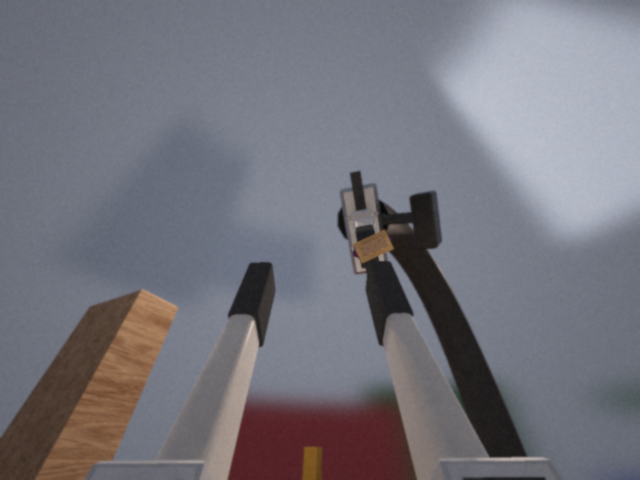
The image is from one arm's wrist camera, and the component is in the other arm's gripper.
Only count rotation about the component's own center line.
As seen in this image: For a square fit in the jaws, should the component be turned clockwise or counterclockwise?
Clockwise
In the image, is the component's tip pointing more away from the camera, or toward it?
Toward
